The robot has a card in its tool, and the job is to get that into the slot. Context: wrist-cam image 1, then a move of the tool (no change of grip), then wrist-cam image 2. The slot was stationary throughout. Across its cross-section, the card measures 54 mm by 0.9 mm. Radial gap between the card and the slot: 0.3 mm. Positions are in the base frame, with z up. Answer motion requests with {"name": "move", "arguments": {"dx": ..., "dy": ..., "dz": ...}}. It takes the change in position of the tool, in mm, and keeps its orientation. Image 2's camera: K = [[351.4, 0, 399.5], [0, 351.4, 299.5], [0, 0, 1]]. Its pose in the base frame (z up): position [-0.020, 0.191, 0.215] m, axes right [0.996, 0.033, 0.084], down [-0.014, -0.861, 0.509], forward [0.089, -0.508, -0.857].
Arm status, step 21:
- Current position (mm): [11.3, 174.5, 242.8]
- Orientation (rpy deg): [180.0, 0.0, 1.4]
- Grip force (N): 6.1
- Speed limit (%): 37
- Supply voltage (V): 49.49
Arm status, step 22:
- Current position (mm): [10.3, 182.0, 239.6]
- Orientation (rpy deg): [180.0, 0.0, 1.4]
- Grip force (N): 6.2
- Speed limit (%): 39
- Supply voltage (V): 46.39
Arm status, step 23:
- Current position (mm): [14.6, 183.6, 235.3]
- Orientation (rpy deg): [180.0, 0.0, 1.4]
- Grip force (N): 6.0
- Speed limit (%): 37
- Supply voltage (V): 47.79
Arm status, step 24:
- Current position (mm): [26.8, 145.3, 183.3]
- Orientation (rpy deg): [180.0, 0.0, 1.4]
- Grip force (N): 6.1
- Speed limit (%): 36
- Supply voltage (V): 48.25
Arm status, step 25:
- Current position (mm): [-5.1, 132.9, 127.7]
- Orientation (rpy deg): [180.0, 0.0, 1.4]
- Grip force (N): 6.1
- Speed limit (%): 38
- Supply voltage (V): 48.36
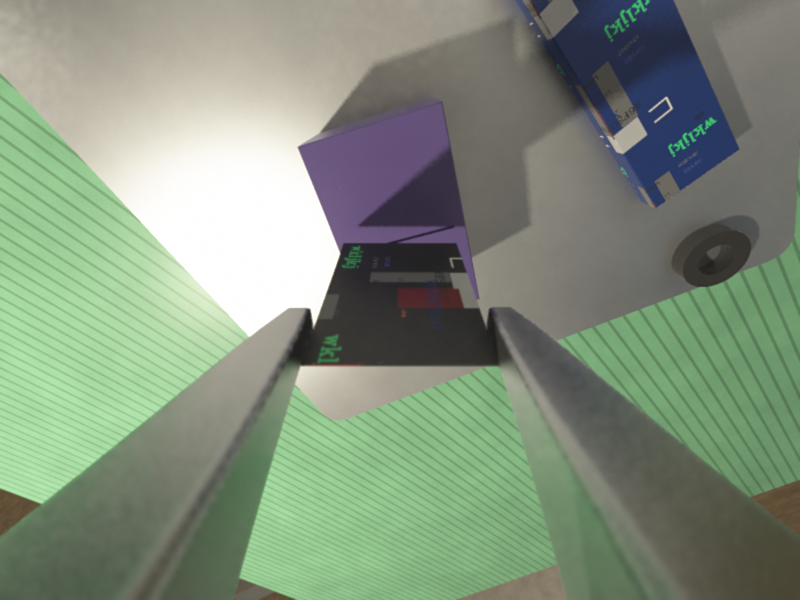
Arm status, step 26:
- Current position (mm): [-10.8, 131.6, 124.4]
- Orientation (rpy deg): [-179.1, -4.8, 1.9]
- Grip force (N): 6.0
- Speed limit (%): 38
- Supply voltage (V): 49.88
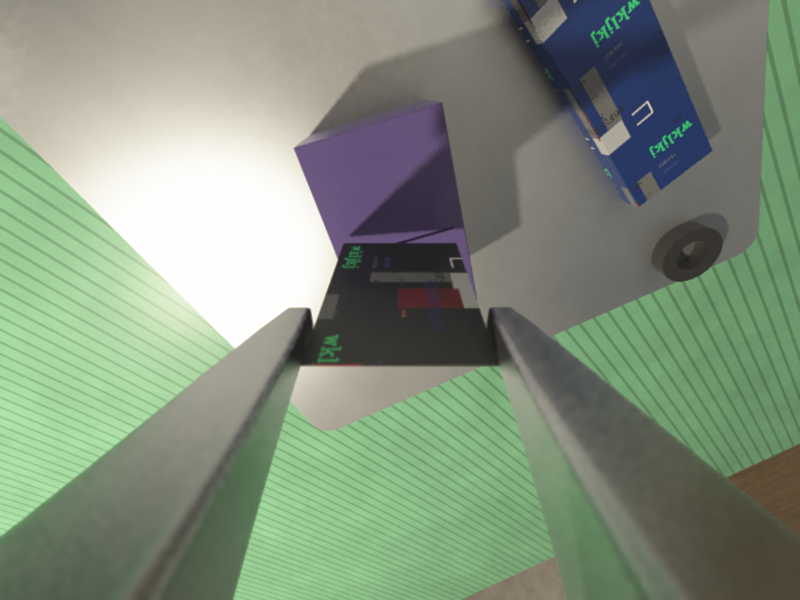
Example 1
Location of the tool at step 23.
[14.6, 183.6, 235.3]
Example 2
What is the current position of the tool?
[-10.8, 131.6, 124.4]
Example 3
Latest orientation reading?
[-179.1, -4.8, 1.9]
